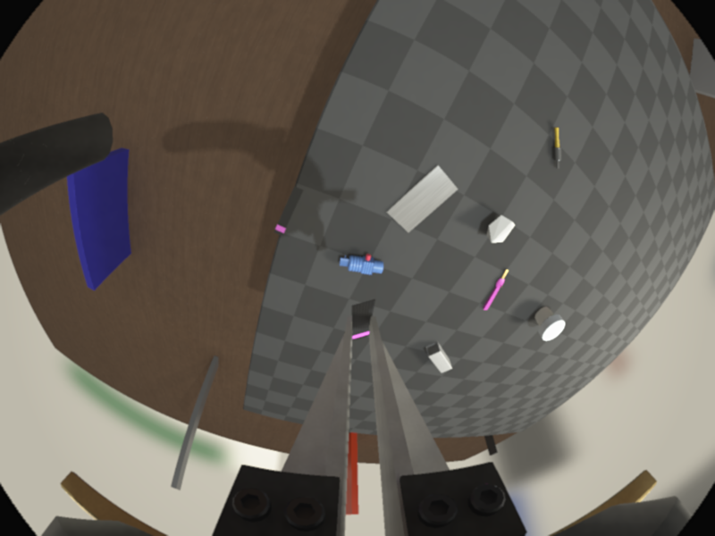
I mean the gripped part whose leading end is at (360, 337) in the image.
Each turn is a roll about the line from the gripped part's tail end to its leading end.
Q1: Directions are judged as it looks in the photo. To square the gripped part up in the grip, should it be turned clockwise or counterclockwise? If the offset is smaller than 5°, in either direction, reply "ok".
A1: Clockwise

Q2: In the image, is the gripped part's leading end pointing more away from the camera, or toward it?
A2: Away

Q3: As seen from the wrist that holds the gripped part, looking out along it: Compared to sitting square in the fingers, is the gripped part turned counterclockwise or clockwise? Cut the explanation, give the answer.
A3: Counterclockwise
